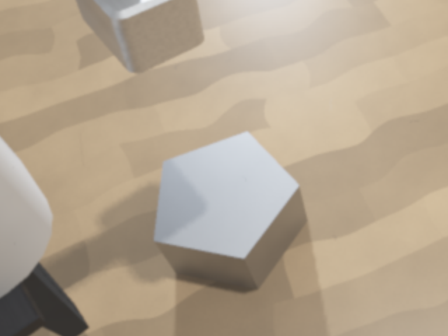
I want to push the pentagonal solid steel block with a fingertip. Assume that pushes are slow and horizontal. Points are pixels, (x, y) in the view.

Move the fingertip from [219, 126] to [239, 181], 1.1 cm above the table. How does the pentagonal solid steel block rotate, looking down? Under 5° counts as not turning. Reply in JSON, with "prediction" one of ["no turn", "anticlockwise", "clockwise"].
{"prediction": "clockwise"}
